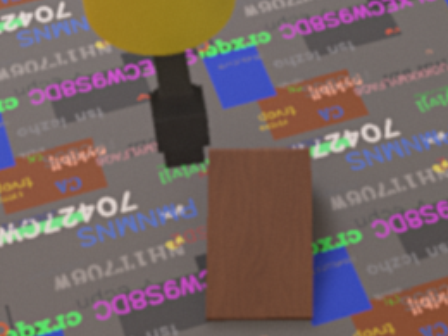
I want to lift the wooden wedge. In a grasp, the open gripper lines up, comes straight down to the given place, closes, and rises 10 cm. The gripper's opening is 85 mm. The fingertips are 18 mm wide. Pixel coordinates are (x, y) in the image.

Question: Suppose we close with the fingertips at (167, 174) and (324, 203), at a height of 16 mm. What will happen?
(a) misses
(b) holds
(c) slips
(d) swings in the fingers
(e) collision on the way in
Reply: b
